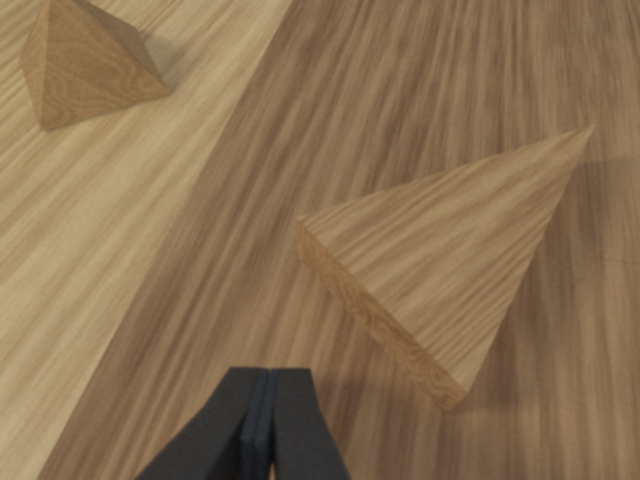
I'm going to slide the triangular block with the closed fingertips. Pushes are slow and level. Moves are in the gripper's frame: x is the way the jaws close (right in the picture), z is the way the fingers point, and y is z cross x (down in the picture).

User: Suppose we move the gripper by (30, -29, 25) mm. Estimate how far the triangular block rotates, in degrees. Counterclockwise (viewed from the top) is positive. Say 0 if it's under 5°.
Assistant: -8

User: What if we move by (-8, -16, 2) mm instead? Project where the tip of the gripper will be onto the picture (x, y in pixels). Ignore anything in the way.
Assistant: (238, 328)

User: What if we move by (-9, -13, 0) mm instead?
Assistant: (236, 341)

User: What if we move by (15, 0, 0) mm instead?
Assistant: (329, 392)
